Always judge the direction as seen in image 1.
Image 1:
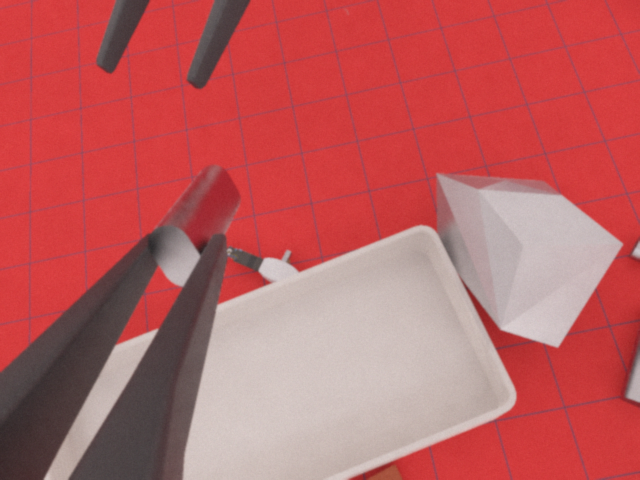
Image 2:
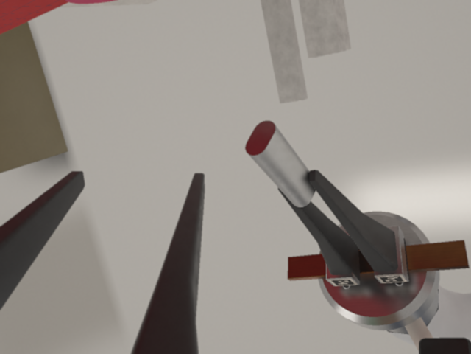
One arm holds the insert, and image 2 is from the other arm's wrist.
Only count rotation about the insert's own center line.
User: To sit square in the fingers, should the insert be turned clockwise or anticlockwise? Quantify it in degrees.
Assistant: 27.6 degrees clockwise
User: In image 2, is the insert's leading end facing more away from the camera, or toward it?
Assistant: Toward
